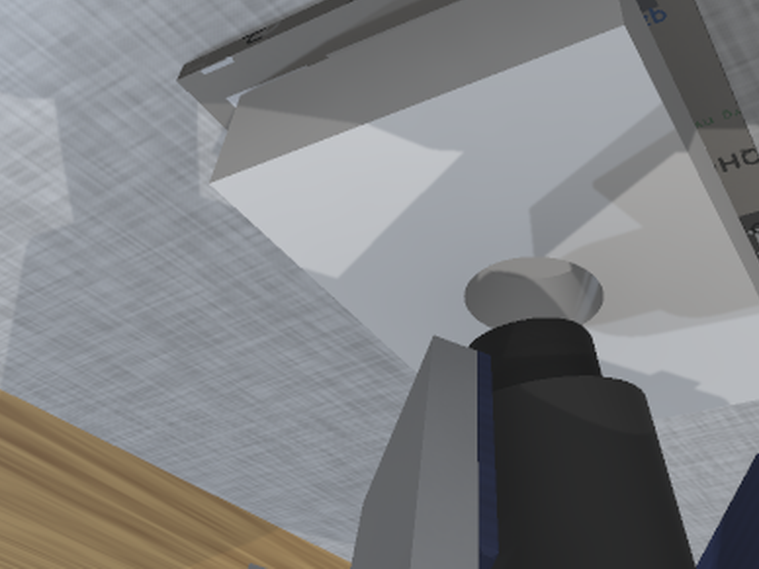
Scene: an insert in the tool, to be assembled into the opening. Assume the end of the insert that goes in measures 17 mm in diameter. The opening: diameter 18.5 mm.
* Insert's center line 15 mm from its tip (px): (551, 467)
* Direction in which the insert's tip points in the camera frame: [-0.13, -0.74, 0.66]
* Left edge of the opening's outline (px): (464, 299)

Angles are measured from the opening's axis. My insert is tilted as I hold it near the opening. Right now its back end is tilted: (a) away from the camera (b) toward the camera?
a

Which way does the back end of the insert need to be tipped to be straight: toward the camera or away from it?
The back end needs to be tipped toward the camera.
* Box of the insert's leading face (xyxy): [465, 317, 588, 373]
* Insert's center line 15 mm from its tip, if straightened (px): (530, 463)
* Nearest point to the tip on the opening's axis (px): (535, 335)
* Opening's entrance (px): (533, 298)
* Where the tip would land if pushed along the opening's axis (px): (525, 310)

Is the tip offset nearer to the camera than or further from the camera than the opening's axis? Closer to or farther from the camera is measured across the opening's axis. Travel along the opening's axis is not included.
Further

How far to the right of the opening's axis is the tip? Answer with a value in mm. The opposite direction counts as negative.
-1.1
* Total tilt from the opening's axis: 11 deg
